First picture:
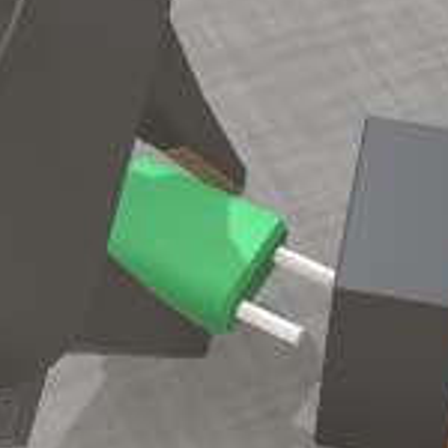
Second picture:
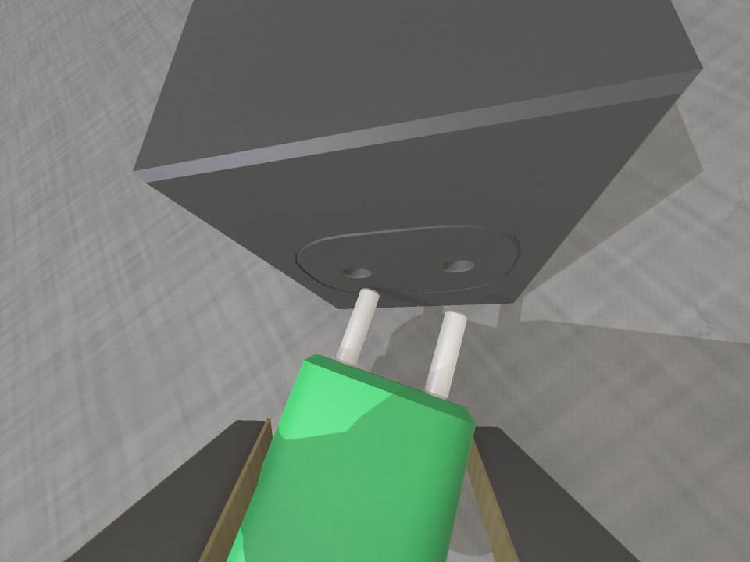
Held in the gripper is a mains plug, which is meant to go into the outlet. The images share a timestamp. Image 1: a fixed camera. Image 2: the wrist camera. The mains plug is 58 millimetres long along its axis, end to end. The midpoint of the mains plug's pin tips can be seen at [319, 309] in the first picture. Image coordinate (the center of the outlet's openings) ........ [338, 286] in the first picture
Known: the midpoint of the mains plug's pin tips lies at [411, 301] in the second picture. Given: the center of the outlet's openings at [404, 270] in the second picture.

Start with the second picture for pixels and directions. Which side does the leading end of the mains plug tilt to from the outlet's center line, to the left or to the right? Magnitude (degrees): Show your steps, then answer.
Leading end at [411, 301]
30 mm back along its center line: [365, 452]
If it were straight, that would be at [414, 463]
The difference has a component of 49.5 px to the left
At about 5.5 px/mm, that's 49.5 / 5.5 = 9.0 mm
Its tail end leans asin(9.0 / 30) = 17° that way, so its leading end points to the right
So: Right, 17°
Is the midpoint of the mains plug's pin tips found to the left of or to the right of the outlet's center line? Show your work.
Leading end at [411, 301], outlet at [404, 270]
Gap along the axis ≈ 3.7 mm
Pushed straight in, it lands at [411, 285]
Its miss has a component of 6.6 px to the right
Scale that way ≈ 4.98 px/mm
Offset = 6.6 / 4.98 = 1.3 mm
So: Right
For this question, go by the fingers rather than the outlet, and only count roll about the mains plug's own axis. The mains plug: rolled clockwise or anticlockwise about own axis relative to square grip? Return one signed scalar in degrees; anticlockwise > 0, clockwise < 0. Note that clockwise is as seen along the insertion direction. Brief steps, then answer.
Across its leading end, its midline runs from [362, 288] to [467, 316]
Square in the fingers, that would run from [360, 284] to [464, 319]
So it's rolled about 14° anticlockwise
So: +14
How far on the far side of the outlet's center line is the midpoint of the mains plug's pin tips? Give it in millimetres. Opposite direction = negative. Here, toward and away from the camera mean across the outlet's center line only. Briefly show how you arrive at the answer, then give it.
The second picture: leading end at [411, 301], outlet at [404, 270]
The first picture: leading end at [319, 309], outlet at [338, 286]
Let g be the gap along the axis, d the offset away from the second picture's camera, and s the offset to the right in the second picture
s ≈ 1.3 mm
In the second picture it looks 6.8 mm out along the axis: 0.93 g + 0.36 d = 6.8
In the first picture it looks 5.9 mm across the axis (down is positive): 0.51 d + 0.86 s = 5.9
Solving: g = 3.7 mm, d = 9.4 mm
So: +9.4
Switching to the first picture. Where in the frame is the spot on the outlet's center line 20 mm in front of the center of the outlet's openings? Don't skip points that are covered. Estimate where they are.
[253, 272]
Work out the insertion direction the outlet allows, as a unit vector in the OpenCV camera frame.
[0.98, 0.16, -0.06]
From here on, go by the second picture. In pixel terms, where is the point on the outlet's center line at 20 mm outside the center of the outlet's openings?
[405, 382]
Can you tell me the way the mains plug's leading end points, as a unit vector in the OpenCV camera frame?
[0.32, -0.90, 0.28]
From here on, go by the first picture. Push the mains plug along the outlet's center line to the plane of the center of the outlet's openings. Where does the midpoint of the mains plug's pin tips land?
[334, 311]
